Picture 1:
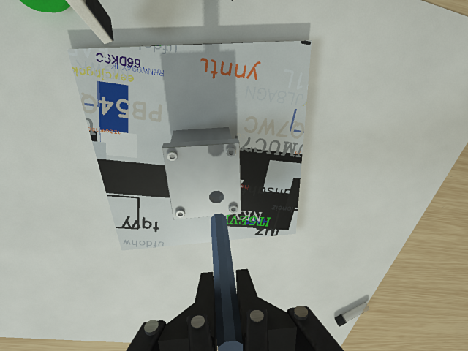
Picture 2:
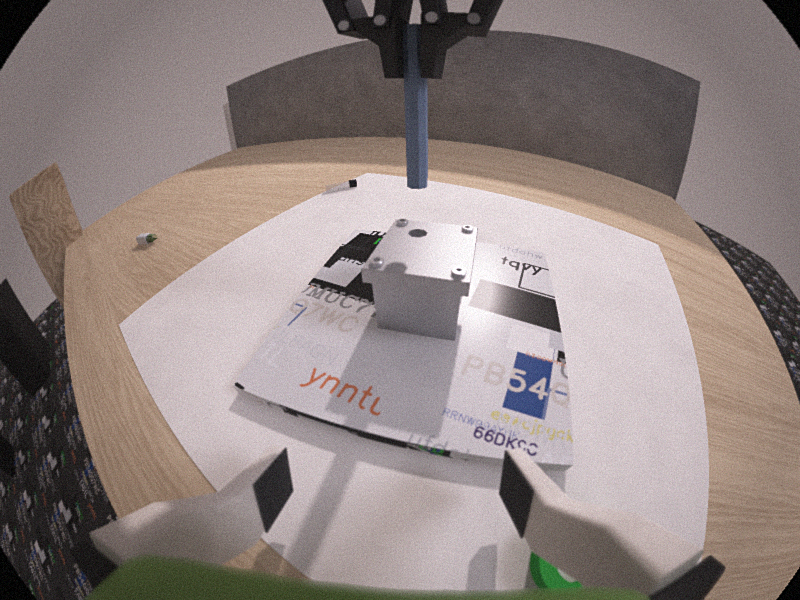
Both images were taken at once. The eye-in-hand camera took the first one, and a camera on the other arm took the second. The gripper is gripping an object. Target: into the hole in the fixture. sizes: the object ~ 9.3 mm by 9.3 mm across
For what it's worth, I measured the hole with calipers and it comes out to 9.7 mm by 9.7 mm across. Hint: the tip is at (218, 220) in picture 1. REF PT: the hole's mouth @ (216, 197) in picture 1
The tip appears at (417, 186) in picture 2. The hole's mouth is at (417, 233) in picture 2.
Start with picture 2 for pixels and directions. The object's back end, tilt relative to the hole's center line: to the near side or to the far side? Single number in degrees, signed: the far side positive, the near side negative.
0
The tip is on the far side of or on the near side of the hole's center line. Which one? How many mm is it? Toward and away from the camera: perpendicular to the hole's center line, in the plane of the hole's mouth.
0 mm
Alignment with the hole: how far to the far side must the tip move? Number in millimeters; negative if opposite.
0
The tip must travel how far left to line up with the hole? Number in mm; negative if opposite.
0
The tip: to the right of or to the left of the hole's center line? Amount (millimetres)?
0 mm
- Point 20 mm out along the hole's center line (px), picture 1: (218, 214)
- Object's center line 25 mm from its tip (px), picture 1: (221, 248)
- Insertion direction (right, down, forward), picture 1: [-0.11, -0.45, 0.89]
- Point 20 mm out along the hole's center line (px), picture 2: (417, 197)
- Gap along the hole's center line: 26 mm
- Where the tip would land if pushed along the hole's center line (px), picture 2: (417, 233)
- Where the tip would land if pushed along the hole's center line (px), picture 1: (216, 197)
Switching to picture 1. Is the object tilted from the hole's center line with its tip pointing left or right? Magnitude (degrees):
0 degrees
